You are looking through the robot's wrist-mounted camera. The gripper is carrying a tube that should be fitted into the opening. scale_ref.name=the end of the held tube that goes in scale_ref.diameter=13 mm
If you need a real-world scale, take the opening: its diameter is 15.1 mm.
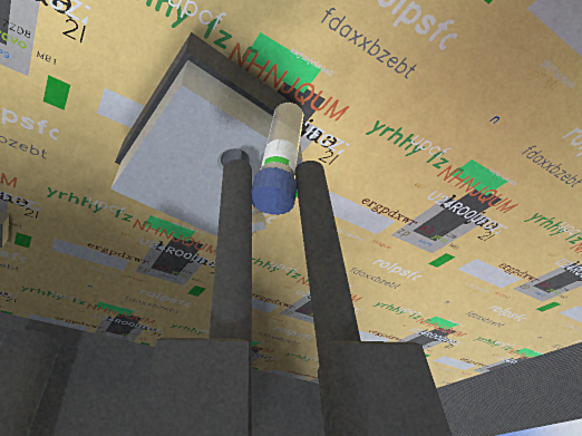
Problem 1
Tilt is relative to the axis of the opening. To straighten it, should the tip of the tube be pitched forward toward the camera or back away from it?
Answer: The tip should be pitched back away from the camera.
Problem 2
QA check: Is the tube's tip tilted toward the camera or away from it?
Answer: The tip is tilted 5° toward the camera.
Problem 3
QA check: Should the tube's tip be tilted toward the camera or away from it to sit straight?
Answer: The tip should be tilted 5° away from the camera.
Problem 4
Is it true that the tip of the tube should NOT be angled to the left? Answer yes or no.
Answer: no
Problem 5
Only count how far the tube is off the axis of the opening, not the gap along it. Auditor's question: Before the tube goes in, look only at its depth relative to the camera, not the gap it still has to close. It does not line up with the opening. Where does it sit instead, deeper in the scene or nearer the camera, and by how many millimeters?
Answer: Nearer the camera, 29.5 mm
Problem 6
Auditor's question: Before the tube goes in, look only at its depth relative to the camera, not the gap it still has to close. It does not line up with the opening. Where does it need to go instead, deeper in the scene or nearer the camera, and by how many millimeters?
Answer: Deeper in the scene, 29.5 mm
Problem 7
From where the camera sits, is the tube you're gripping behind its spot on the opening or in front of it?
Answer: In front
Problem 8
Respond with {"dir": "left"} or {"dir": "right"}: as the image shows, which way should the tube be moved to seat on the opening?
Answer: {"dir": "left"}
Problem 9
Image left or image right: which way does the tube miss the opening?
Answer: Image right
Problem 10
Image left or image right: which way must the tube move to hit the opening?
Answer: Image left
